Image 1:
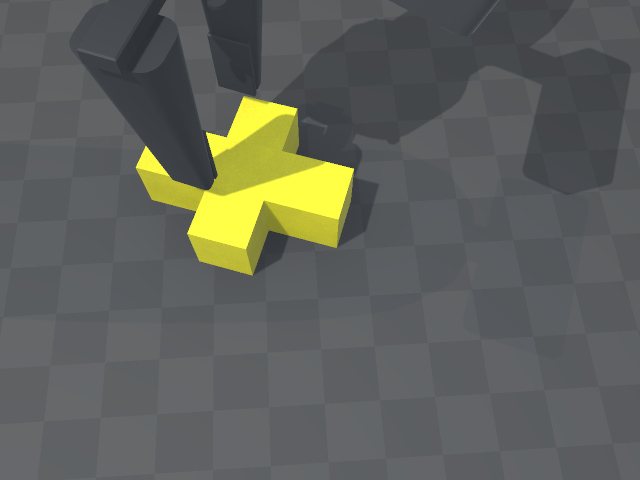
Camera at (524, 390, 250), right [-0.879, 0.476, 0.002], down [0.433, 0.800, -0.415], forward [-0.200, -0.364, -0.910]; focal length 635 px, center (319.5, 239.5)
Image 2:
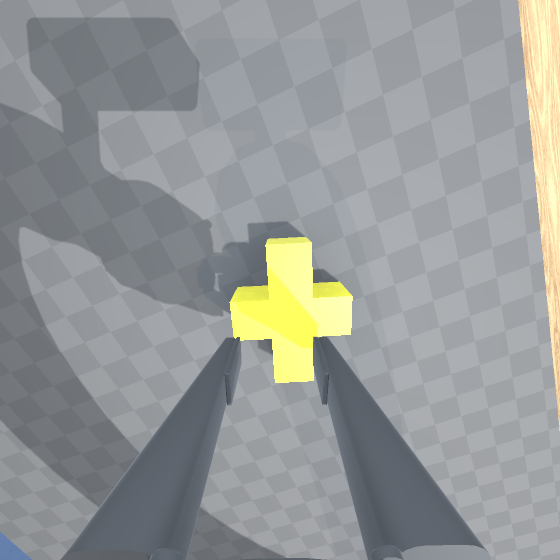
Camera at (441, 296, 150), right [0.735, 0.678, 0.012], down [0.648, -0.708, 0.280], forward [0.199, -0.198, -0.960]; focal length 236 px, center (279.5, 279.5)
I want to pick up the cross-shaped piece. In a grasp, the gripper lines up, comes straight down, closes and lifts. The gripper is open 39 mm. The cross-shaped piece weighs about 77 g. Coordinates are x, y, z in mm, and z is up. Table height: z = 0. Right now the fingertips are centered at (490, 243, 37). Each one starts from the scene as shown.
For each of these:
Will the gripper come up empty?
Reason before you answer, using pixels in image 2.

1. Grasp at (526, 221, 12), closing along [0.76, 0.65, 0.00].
Open fingertips: (266, 379) and (322, 380)
Their height above the table: 12 mm
Way in: clear.
Between the pads: nothing. They close 3 mm to the side of it.
Answer: Yes.

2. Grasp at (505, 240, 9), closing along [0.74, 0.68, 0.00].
Open fingertips: (262, 341) and (319, 341)
Their height above the table: 9 mm
Way in: clear.
The fingers overlap it by 19 mm from their tips.
Width at the pads: 24 mm
Once gripped, the pads press on it head-on.
Weight: about 77 g
Center of mass: (290, 309), 26 mm horizontally from the middle of where it's gripped
The pads can hold that.
Answer: No.

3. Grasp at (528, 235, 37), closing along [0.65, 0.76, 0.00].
Open fingertips: (283, 401) and (349, 393)
Their height above the table: 37 mm
Way in: clear.
Between the pads: nothing. They close 9 mm short of it.
Answer: Yes.

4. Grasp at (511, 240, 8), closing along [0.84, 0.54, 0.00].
Open fingertips: (268, 342) and (324, 351)
Their height above the table: 8 mm
Way in: clear.
The fingers overlap it by 20 mm from their tips.
Width at the pads: 28 mm
Once gripped, the pads press on it head-on.
Weight: about 77 g
Center of mass: (290, 309), 30 mm horizontally from the middle of where it's gripped
The pads can hold that.
Answer: No.

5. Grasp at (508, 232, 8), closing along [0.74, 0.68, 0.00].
Open fingertips: (257, 351) and (314, 351)
Their height above the table: 8 mm
Way in: clear.
The fingers overlap it by 19 mm from their tips.
Width at the pads: 23 mm
Once gripped, the pads press on it head-on.
Weight: about 77 g
Center of mass: (290, 309), 34 mm horizontally from the middle of where it's gripped
The pads can hold that.
Answer: No.

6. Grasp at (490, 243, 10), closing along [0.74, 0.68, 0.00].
Open fingertips: (247, 326) and (306, 326)
Their height above the table: 10 mm
Way in: a finger hits the cross-shaped piece at (311, 327).
Answer: Yes.
